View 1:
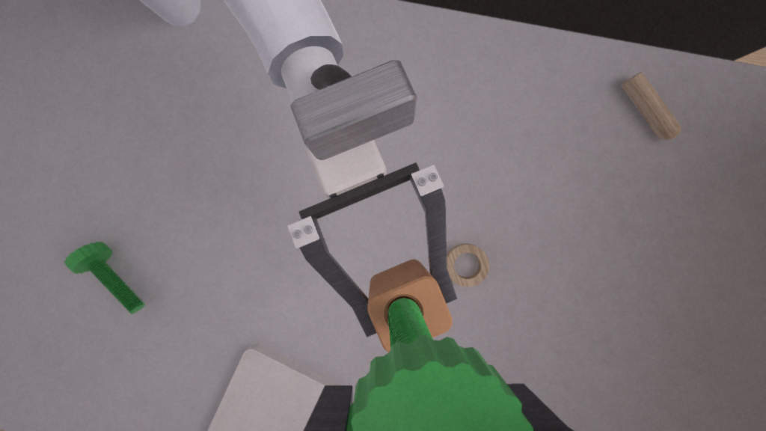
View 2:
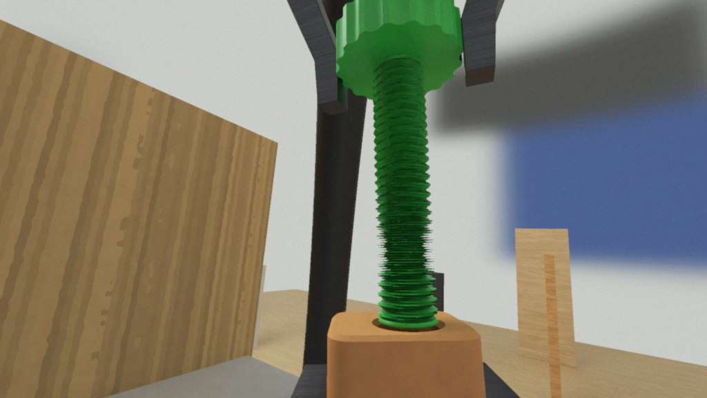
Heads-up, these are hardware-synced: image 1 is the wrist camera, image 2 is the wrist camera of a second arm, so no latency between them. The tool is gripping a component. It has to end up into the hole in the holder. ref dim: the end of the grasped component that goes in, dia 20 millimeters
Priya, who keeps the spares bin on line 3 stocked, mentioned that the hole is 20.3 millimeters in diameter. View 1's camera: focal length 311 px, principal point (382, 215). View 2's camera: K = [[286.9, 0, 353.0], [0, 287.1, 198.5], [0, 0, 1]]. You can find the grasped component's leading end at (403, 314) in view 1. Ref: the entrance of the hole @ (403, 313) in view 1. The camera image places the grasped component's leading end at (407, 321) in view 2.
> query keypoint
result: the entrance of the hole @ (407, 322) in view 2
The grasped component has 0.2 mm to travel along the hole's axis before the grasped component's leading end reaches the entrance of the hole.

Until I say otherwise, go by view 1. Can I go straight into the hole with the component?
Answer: Yes. It's lined up and straight, so push it straight in.
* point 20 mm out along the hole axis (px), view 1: (407, 326)
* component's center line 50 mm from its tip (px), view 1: (413, 351)
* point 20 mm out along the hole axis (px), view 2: (405, 260)
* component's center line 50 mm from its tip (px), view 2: (401, 174)
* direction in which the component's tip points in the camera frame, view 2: [0.01, 0.98, -0.18]
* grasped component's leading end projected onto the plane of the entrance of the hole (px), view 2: (407, 322)
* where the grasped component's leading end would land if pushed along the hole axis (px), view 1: (403, 313)
